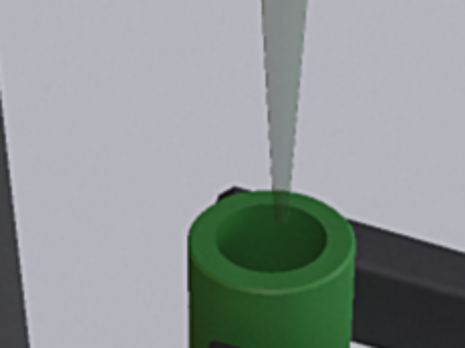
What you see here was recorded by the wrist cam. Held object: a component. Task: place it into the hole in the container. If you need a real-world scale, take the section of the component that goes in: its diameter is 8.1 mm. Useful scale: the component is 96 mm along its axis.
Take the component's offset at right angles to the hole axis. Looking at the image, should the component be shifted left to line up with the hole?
Yes
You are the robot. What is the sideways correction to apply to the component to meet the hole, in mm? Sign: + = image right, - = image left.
-1 mm
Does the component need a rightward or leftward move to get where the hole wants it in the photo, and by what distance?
Leftward, 1 mm
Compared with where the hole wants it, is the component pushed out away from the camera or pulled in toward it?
Pulled in
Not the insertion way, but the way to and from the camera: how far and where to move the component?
4 mm farther from the camera
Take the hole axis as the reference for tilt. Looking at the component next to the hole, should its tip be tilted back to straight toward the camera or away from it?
Its tip should be tilted back away from the camera.
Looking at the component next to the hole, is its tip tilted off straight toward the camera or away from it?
Its tip is tilted off toward the camera.
